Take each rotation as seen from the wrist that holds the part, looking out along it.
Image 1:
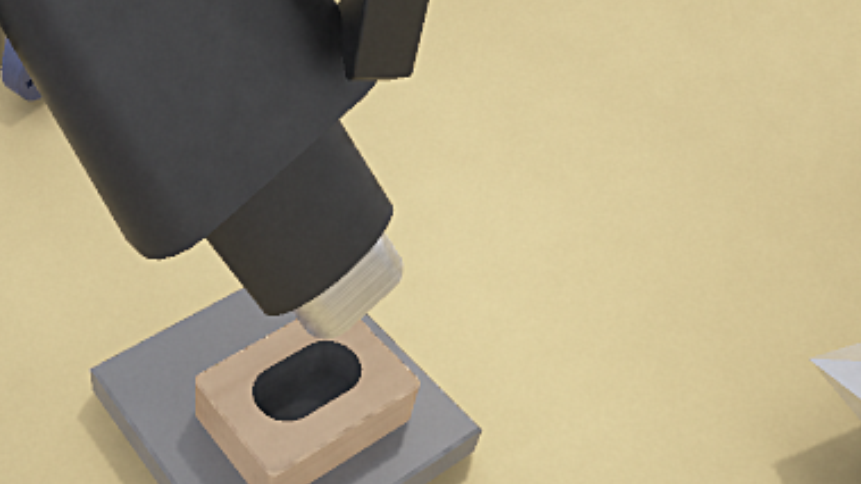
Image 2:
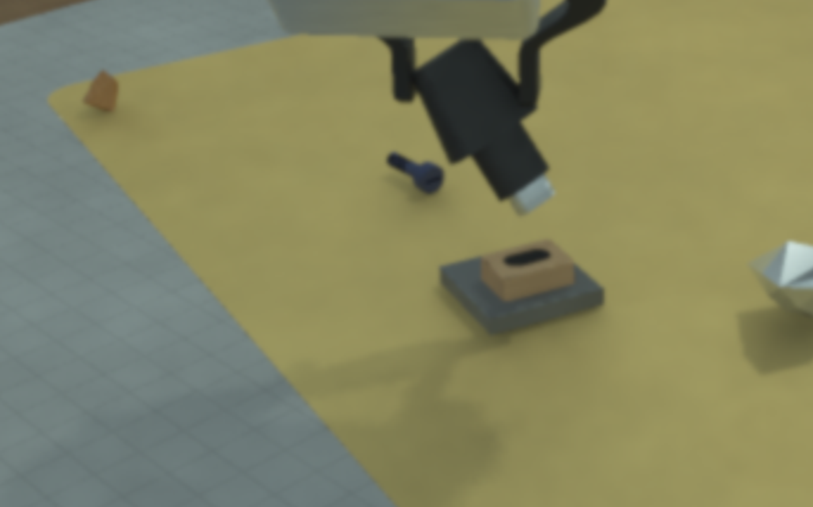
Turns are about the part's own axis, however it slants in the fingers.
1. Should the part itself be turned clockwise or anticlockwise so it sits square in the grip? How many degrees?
28° clockwise
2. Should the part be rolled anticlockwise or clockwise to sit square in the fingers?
Clockwise
